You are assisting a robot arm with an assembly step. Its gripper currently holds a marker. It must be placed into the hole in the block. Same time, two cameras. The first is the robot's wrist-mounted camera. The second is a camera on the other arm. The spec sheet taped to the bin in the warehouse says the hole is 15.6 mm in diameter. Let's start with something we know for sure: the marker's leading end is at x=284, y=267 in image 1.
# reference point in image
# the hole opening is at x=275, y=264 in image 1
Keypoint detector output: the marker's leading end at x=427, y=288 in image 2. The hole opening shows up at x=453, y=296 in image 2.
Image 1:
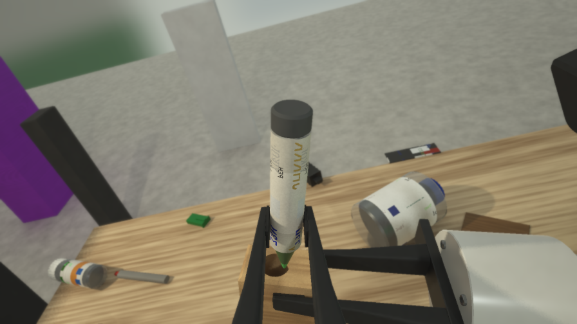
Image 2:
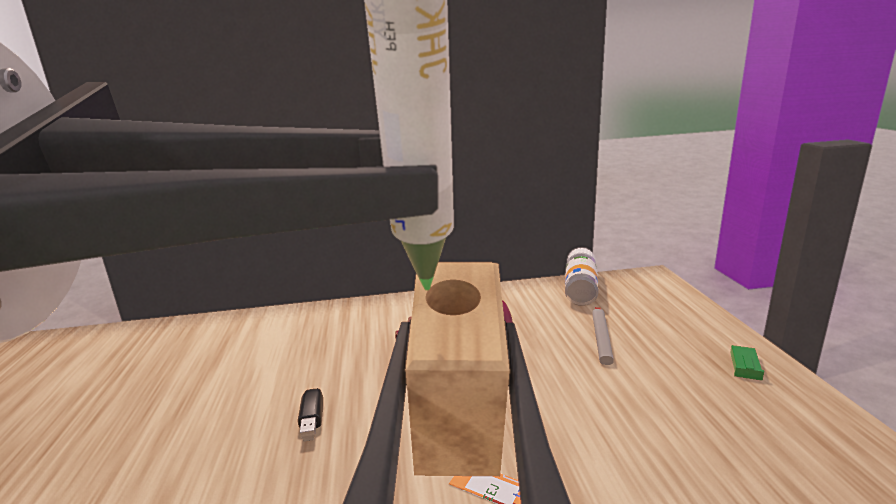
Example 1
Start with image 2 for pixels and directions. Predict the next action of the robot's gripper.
Move the marker 7.1 mm right and 5.4 mm away from the camera. Then slide it straight in.
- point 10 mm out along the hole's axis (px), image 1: x=275, y=252
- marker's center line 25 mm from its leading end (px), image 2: x=421, y=208
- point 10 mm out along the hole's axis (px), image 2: x=453, y=268
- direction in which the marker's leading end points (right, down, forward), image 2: [0.03, 0.80, 0.59]
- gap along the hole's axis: 7.5 mm
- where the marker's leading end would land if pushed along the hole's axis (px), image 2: x=427, y=310
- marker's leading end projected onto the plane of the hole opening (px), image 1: x=284, y=276
